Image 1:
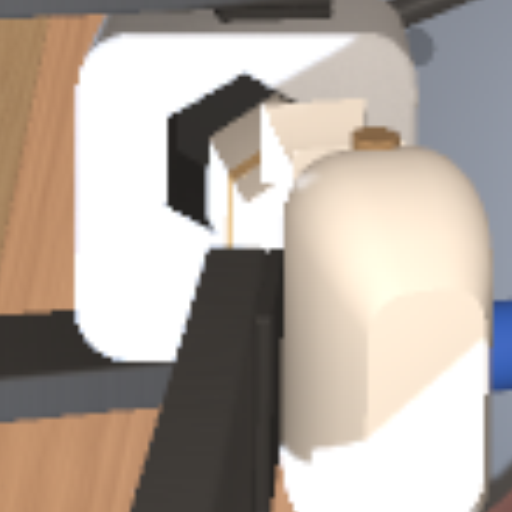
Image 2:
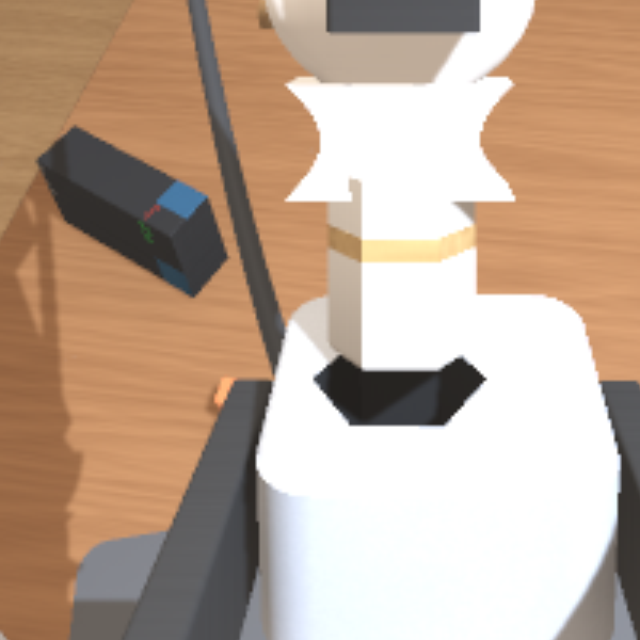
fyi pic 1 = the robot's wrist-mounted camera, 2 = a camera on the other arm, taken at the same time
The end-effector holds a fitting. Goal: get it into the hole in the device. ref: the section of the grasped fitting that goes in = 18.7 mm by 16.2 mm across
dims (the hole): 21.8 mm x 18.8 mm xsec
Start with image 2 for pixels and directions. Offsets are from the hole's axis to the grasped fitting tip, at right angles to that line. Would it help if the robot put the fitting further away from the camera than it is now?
No
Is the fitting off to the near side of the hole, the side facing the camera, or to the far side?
far
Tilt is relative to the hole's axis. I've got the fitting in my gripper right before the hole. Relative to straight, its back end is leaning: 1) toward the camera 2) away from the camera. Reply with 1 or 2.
2
